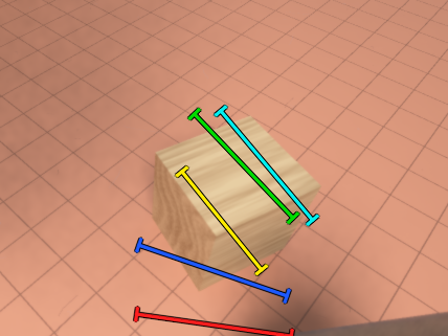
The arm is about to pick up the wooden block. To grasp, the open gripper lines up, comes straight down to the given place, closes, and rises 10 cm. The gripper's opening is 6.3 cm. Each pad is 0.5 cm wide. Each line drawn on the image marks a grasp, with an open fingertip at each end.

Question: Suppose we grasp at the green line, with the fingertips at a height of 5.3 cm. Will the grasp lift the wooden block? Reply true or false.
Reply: false
